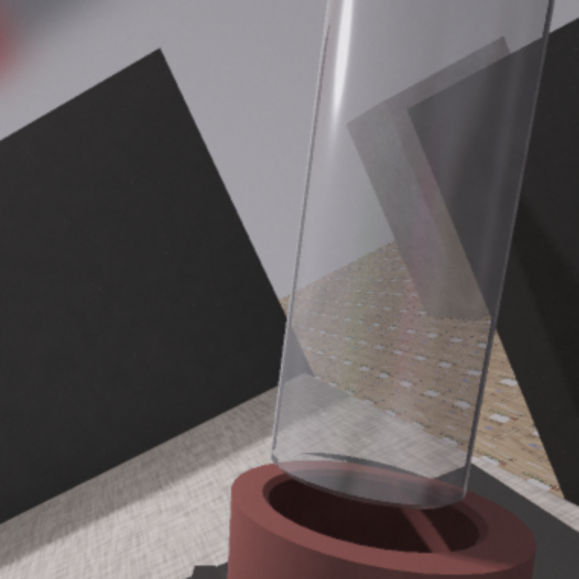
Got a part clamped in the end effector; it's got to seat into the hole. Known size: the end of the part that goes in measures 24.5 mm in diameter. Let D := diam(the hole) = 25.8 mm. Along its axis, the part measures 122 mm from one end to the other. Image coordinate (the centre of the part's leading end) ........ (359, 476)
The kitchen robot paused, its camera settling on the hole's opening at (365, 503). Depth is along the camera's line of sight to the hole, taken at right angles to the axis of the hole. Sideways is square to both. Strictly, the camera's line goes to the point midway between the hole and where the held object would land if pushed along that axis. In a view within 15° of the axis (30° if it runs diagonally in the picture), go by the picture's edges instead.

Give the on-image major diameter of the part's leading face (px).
178
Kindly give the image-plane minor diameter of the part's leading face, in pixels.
43
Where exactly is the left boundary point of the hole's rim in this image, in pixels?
(269, 486)
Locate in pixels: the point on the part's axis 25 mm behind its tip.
(386, 300)
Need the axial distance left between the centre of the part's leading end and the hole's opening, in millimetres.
3.1
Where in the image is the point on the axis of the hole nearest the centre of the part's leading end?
(367, 481)
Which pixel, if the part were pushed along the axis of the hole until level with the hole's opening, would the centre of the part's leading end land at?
(357, 497)
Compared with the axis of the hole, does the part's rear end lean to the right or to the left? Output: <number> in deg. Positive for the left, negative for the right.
-3
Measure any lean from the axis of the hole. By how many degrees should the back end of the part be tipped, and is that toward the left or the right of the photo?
3°, toward the left.
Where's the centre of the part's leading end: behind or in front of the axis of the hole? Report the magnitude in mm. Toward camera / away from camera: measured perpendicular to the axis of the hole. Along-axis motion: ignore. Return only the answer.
1.6 mm behind
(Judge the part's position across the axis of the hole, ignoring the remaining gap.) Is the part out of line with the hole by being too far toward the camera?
No
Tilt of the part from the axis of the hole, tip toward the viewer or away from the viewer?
toward
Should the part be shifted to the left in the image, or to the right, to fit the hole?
It should be shifted to the right.
